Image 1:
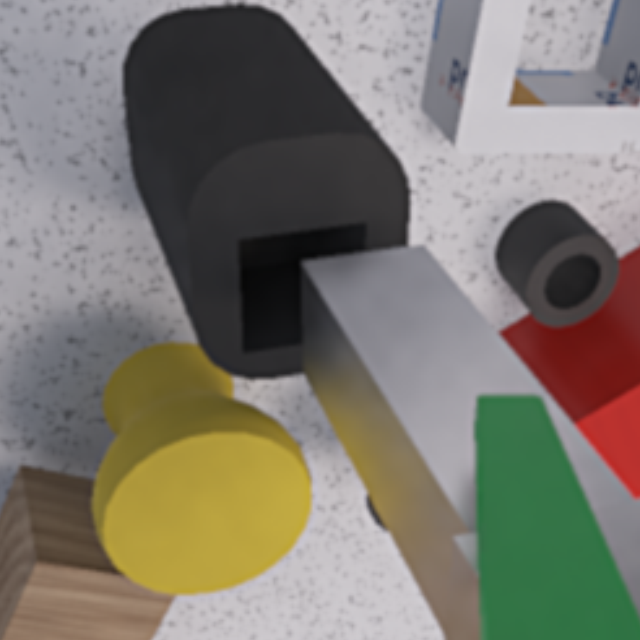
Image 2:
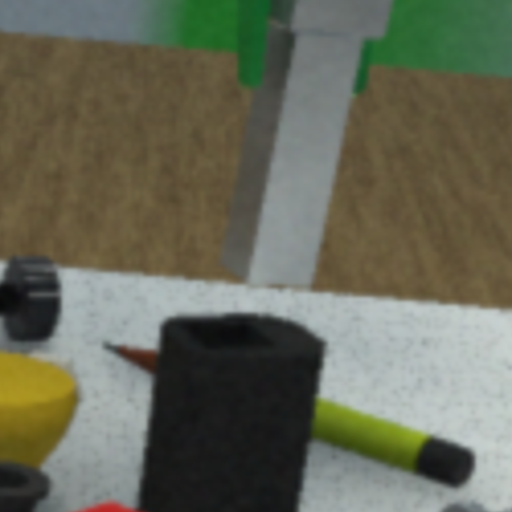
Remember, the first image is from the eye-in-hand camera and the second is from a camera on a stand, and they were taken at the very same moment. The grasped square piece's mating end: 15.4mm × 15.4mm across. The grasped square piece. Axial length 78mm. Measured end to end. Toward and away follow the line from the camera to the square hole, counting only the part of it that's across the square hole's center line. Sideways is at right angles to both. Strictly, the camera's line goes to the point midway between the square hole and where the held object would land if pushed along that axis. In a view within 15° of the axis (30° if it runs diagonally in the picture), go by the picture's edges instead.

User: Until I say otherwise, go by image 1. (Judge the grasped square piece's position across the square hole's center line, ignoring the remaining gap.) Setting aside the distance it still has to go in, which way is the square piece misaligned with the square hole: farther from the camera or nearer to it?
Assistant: Nearer

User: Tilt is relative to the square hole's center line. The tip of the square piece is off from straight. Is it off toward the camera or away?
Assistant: away

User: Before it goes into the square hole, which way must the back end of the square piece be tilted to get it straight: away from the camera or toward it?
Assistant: The back end must be tilted 3° away from the camera.

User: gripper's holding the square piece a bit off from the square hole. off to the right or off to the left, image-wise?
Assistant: to the right
